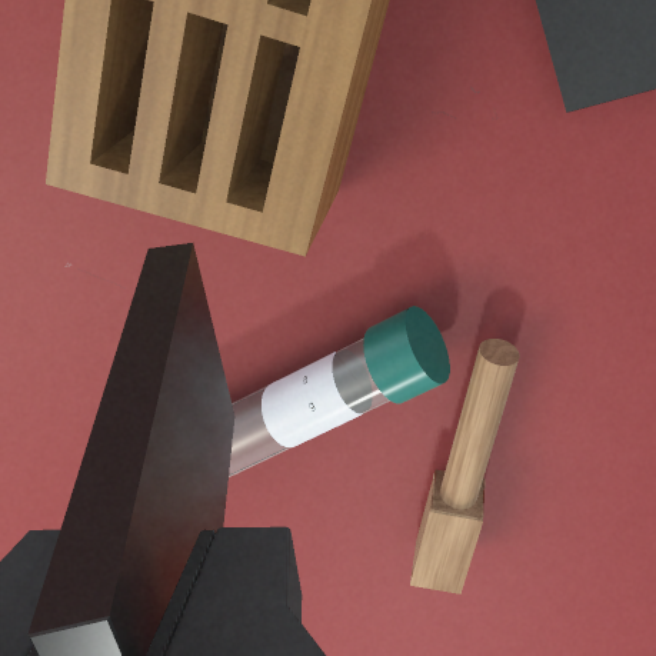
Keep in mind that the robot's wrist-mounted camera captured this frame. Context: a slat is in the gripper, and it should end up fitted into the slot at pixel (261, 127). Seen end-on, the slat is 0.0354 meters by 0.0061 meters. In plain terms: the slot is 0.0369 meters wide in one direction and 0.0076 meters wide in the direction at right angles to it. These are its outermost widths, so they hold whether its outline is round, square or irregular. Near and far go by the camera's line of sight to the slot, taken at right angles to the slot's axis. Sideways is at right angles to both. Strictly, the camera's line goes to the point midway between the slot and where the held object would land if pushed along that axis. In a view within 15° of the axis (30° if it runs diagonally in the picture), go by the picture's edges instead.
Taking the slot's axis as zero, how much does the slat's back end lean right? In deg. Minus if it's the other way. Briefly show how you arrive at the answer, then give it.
Tip at x=195, y=337
30 mm back along its center line: x=164, y=502
If it were straight, that would be at x=95, y=492
The difference has a component of 62.6 px right
At about 8.39 px/mm, that's 62.6 / 8.39 = 7.5 mm
Its back end leans asin(7.5 / 30) = 14° that way, so its tip points left
Answer: 14

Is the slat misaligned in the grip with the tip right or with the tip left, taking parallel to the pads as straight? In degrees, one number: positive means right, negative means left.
-14

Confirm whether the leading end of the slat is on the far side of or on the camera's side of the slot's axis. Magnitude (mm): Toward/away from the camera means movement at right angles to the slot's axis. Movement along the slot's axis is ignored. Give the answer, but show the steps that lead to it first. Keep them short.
Tip at x=195, y=337, slot at x=261, y=127
Gap along the axis ≈ 40.7 mm
Pushed straight in, it lands at x=273, y=216
Its miss has a component of 67.6 px away from the camera
Scale that way ≈ 4.39 px/mm
Offset = 67.6 / 4.39 = 15.4 mm
Answer: Far side, 15.4 mm

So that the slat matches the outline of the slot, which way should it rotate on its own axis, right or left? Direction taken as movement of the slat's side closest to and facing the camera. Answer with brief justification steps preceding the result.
Across its tip, its midline runs from x=174, y=341 to x=215, y=334
Matched to the slot, that would run from x=173, y=336 to x=215, y=339
So it's rolled about 19° left
Answer: Right
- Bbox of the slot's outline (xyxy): [225, 34, 300, 212]
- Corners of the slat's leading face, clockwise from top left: x=148, y=247, x=193, y=241, x=235, y=415, x=196, y=422
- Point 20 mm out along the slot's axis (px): x=225, y=169
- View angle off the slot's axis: 28°
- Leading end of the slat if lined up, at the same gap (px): x=174, y=226
